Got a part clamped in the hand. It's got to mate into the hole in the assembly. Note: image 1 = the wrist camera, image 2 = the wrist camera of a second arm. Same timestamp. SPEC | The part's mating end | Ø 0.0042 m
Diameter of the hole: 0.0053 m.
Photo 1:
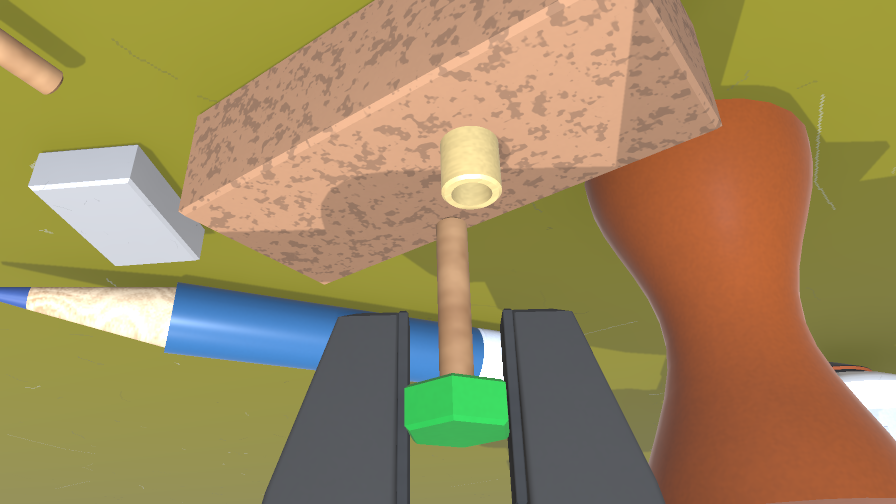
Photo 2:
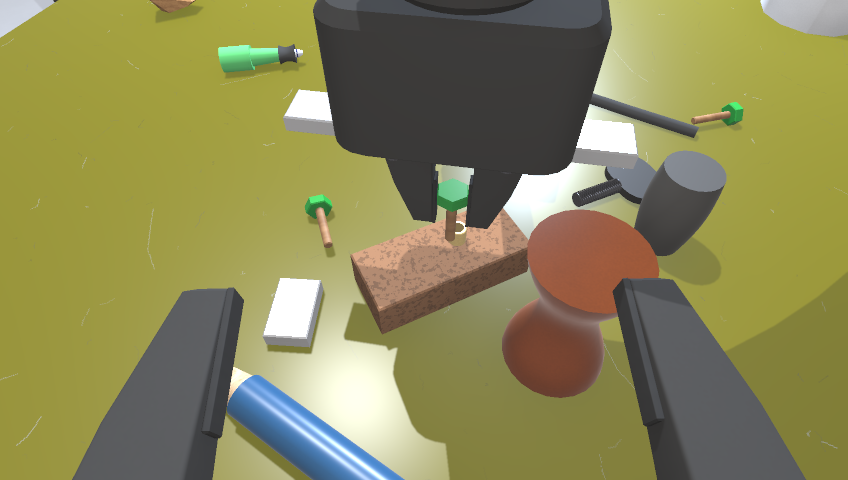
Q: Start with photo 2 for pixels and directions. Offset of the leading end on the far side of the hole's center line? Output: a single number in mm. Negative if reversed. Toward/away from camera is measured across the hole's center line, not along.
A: -6.4
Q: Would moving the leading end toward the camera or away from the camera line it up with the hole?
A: away
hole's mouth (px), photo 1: (471, 194)
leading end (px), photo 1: (451, 223)
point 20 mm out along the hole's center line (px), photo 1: (479, 340)
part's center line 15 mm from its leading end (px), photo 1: (454, 324)
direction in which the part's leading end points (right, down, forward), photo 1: [-0.03, -0.87, 0.49]
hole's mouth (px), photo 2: (457, 227)
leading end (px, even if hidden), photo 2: (449, 238)
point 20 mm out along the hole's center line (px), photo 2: (460, 194)
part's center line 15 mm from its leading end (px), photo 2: (451, 214)
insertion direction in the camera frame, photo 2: [0.00, 0.62, 0.78]
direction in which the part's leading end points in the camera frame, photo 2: [0.00, 0.62, 0.78]
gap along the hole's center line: 0.2 mm
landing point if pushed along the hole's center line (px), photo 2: (449, 238)
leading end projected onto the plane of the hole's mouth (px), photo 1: (451, 222)
